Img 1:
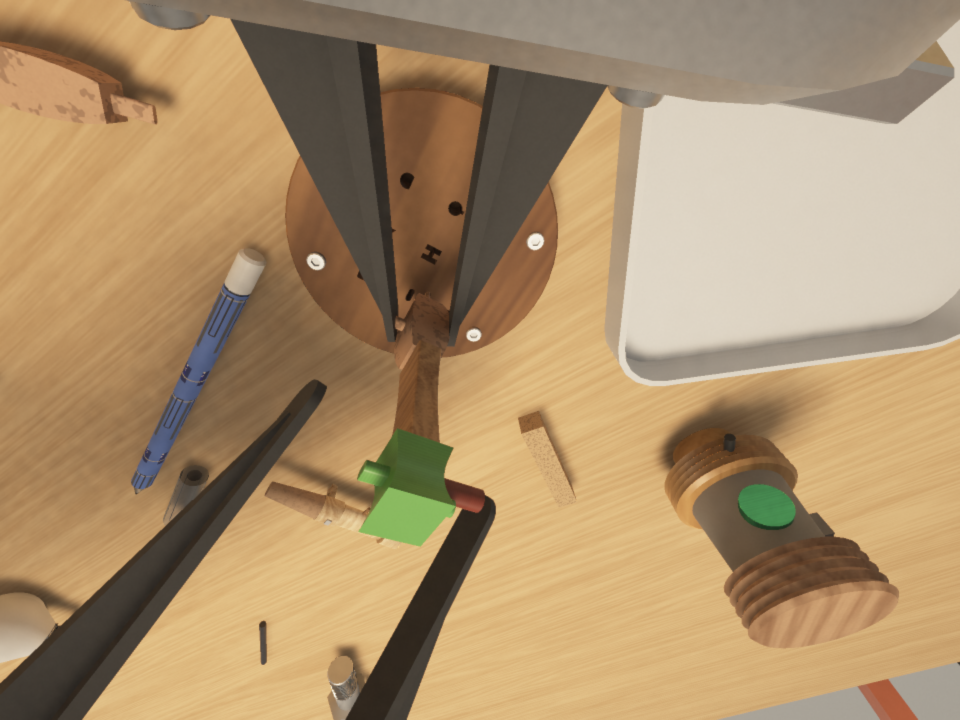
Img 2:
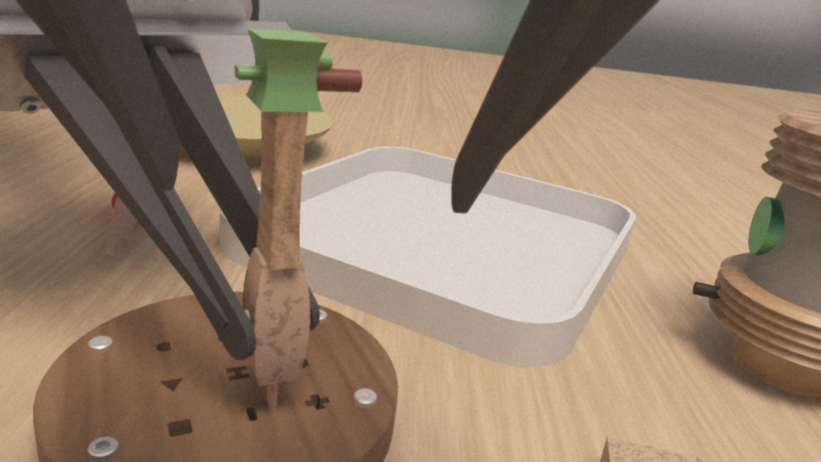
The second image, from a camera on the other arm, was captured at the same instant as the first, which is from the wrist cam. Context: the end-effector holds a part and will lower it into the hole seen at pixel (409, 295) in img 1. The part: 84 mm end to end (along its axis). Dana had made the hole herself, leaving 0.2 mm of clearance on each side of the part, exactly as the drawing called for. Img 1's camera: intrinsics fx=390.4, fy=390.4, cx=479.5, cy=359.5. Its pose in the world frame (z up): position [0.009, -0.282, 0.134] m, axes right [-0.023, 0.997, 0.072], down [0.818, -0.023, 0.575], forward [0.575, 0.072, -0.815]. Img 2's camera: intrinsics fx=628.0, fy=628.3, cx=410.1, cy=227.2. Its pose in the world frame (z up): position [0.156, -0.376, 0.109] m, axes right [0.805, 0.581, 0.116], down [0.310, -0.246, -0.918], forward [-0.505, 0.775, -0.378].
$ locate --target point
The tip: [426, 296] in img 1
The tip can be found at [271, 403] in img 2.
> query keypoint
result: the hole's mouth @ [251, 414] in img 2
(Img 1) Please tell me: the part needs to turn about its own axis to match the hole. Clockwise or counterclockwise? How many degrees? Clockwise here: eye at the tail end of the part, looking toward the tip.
0°
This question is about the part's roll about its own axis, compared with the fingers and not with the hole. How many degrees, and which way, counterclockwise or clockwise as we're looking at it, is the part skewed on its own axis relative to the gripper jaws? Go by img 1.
23 degrees clockwise
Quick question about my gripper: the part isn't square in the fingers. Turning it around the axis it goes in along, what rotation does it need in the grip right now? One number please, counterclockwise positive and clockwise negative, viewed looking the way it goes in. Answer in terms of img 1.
23°
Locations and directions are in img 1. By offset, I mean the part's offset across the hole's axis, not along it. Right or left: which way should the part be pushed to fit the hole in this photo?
It should be pushed to the left.
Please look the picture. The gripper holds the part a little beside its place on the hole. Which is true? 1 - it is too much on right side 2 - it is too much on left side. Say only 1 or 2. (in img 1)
1
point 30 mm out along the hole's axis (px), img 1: [401, 342]
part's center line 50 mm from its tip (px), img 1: [417, 390]
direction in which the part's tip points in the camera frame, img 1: [-0.07, -0.57, 0.82]
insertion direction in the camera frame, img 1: [-0.07, -0.57, 0.82]
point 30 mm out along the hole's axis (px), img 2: [254, 299]
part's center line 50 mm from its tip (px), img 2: [279, 205]
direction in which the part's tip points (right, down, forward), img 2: [-0.12, 0.92, 0.38]
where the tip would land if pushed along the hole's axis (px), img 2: [271, 404]
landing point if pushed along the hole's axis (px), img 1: [426, 296]
